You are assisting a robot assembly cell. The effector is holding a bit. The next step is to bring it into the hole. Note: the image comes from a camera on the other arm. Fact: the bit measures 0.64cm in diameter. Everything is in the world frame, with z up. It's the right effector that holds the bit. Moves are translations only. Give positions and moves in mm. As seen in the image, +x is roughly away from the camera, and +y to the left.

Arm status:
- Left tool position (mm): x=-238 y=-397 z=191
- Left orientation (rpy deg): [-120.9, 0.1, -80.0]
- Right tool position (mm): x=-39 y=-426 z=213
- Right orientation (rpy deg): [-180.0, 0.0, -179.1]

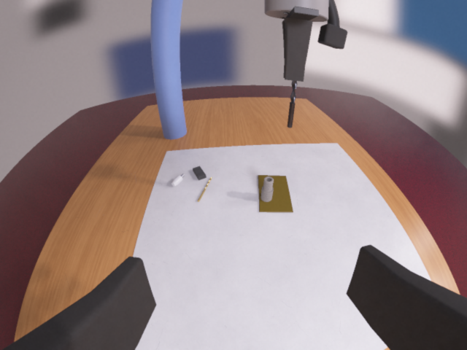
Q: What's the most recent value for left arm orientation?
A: [-120.9, 0.1, -80.0]
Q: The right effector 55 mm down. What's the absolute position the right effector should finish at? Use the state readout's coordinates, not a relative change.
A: x=-39 y=-426 z=158
